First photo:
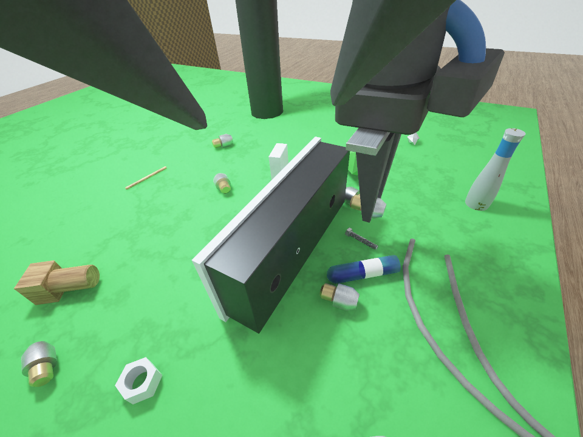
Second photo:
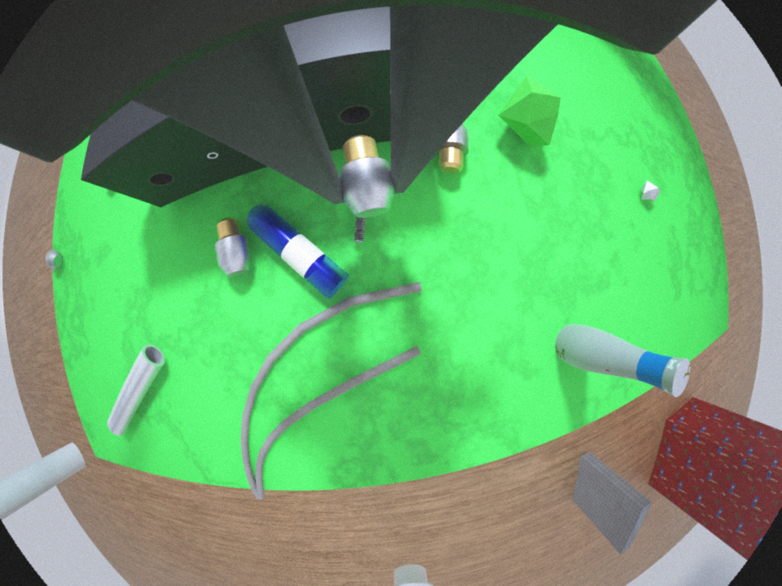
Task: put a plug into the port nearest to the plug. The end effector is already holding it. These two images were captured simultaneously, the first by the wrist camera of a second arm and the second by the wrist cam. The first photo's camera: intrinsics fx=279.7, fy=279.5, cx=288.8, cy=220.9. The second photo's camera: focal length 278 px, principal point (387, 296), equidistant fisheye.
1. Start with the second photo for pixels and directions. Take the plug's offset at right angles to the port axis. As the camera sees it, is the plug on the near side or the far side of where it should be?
the near side
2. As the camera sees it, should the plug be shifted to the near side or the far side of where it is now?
the far side
